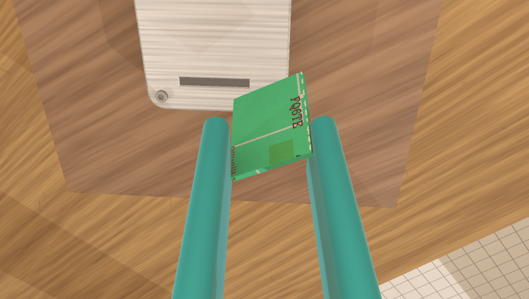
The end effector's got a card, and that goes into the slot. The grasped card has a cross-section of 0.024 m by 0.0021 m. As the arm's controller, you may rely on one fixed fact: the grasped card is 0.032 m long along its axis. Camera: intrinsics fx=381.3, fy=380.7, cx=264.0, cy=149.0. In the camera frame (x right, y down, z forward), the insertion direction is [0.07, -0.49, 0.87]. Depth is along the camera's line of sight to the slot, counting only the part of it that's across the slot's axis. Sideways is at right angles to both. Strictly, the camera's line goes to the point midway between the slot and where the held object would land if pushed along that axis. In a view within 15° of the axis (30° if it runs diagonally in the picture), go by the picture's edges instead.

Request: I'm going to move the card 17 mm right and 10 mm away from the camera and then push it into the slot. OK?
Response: No. That move goes the wrong way. Tilt the card's back end 11° left and 18° towards the camera, pivoting on its leading end. Twist it 27° clockwise, as seen from its back end. Shift the card 17 mm left and 10 mm away from the camera. Then slide it straight in.
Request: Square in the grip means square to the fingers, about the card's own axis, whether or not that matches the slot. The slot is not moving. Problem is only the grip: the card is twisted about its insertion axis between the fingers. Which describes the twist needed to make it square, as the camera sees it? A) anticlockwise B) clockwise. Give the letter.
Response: B
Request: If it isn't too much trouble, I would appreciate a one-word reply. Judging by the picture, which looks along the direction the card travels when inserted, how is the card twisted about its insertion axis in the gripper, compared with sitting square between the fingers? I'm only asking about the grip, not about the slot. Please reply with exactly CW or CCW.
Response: CCW
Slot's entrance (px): [214, 82]
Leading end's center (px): [268, 87]
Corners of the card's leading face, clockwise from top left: [233, 98], [301, 70], [304, 75], [236, 102]
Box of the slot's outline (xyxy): [178, 77, 249, 87]
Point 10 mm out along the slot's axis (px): [208, 92]
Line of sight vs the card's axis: 40°
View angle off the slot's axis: 22°
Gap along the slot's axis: 12 mm
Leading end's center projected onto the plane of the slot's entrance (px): [270, 75]
